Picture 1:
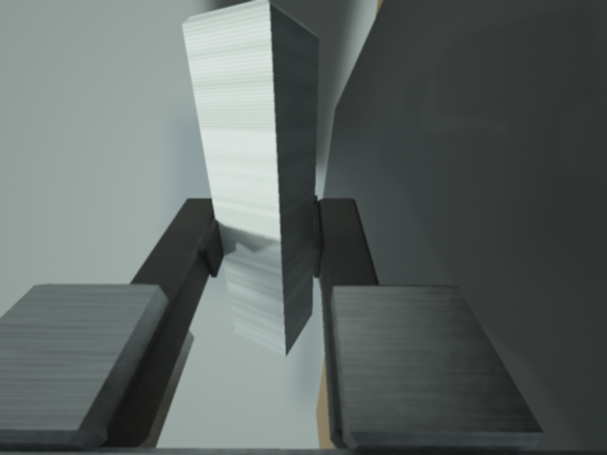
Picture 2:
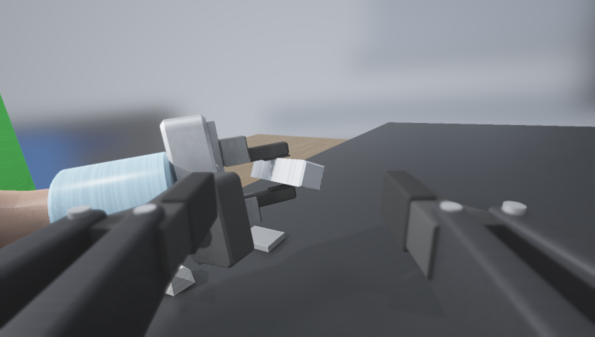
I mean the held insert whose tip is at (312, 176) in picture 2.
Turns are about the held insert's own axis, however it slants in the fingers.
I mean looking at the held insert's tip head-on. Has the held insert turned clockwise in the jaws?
yes
